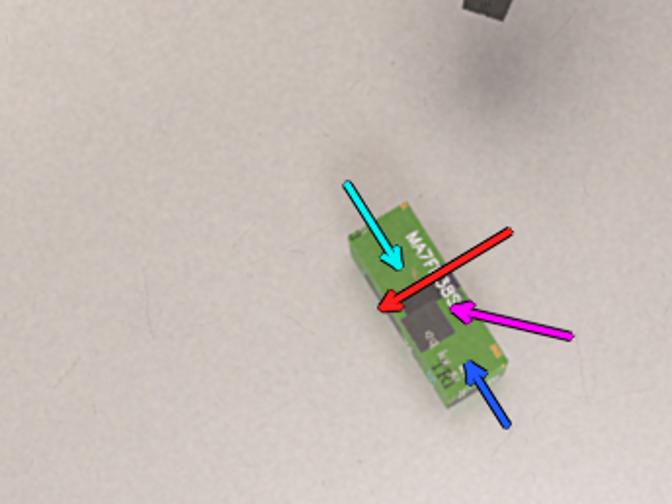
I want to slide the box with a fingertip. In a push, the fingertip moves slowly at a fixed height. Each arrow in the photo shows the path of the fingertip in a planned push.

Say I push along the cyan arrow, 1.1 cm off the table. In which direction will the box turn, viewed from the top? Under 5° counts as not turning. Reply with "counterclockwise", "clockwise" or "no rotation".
no rotation
